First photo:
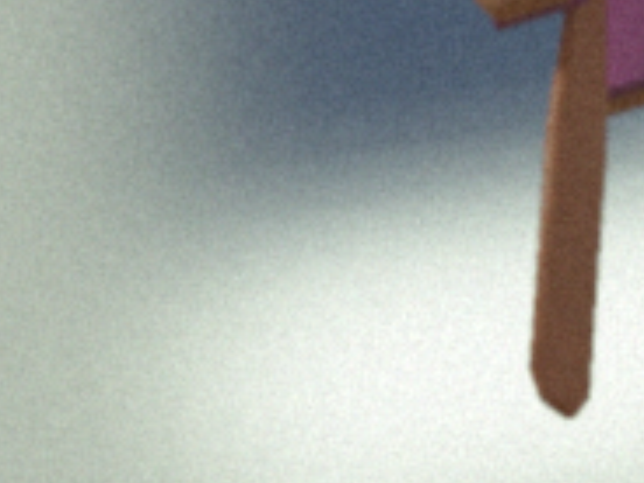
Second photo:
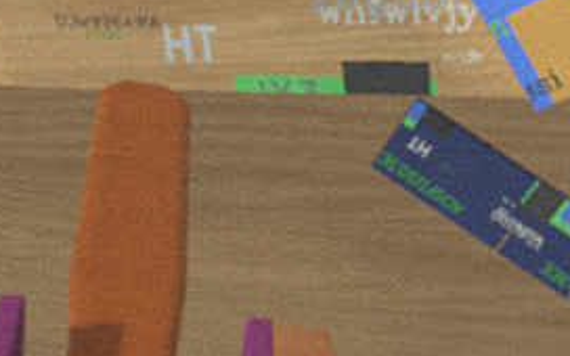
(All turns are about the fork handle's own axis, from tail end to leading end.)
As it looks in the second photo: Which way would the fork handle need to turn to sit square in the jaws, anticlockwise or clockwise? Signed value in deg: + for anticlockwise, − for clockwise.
6
